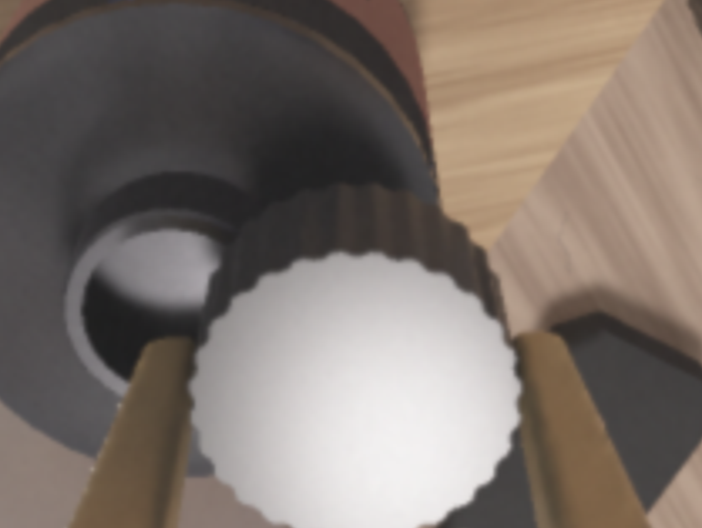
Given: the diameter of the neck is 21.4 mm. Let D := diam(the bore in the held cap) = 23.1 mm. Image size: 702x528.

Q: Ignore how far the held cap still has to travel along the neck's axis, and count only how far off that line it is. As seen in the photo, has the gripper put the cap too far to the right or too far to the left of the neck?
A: It has put it too far to the right.
